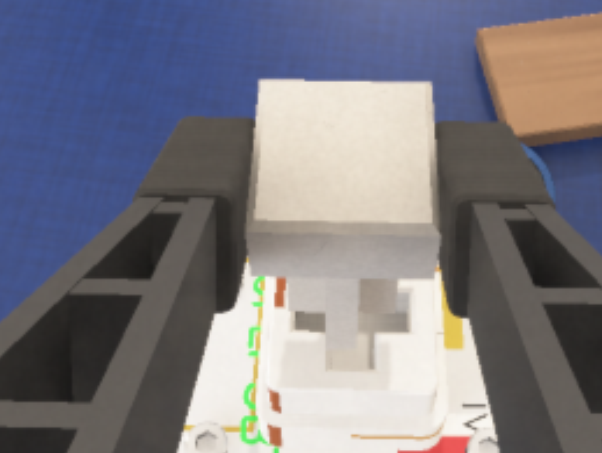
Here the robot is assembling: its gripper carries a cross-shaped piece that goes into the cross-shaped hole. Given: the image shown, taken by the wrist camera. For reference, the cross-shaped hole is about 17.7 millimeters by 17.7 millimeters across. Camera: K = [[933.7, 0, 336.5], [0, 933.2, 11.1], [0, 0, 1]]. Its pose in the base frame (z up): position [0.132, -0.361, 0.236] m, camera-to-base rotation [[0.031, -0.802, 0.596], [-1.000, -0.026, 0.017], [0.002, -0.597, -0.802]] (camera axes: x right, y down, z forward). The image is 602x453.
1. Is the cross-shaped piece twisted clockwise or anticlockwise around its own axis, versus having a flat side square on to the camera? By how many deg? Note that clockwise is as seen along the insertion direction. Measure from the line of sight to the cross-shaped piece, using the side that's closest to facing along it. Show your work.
Across its tip, its midline runs from (289, 297) to (394, 299)
Square to the camera, that would run from (289, 297) to (394, 299)
So it's rolled about 0°
Final answer: 0°
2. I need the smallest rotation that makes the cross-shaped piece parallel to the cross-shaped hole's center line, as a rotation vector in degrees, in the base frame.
[0, 0, 0]
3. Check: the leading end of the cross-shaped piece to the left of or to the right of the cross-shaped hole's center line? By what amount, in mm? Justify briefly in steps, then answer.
Tip at (341, 298), cross-shaped hole at (353, 309)
Gap along the axis ≈ 4.9 mm
Pushed straight in, it lands at (341, 313)
Its miss has a component of 11.4 px to the left
Scale that way ≈ 6.59 px/mm
Offset = 11.4 / 6.59 = 1.7 mm
Final answer: 1.7 mm left
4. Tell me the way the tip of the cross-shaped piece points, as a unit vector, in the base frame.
[-0.12, 0.00, -0.99]
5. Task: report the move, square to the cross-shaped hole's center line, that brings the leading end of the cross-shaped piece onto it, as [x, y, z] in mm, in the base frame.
[0.7, -1.7, -0.1]
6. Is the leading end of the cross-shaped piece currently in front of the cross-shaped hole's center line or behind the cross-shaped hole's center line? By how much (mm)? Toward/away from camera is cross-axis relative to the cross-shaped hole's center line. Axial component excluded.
0.7 mm in front
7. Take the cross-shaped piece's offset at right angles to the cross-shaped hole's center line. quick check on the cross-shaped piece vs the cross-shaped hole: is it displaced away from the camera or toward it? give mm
toward the camera, 0.7 mm
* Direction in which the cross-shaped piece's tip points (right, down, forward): [0.00, 0.69, 0.73]
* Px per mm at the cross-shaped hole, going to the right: 6.6
